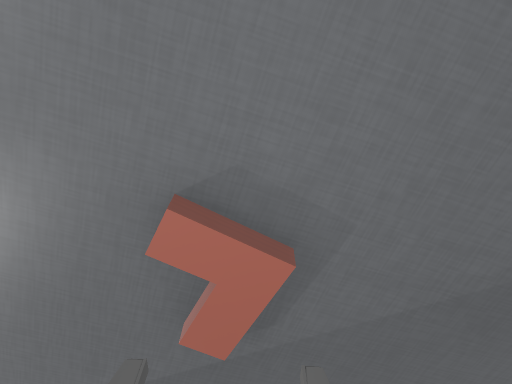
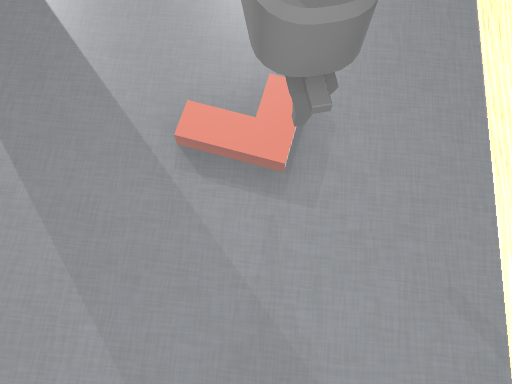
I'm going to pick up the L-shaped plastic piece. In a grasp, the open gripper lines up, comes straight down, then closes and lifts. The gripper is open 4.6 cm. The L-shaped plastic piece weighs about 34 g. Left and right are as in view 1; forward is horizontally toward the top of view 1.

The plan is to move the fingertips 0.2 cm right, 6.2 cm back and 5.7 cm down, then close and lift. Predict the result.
A finger hits the L-shaped plastic piece on the way in.

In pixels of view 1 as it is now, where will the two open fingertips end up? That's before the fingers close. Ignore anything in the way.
(200, 343) and (285, 347)

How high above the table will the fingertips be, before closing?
0.8 cm

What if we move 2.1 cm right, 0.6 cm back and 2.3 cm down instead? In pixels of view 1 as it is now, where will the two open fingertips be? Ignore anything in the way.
(225, 319) and (350, 324)

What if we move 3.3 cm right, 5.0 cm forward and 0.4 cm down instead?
(257, 215) and (446, 223)
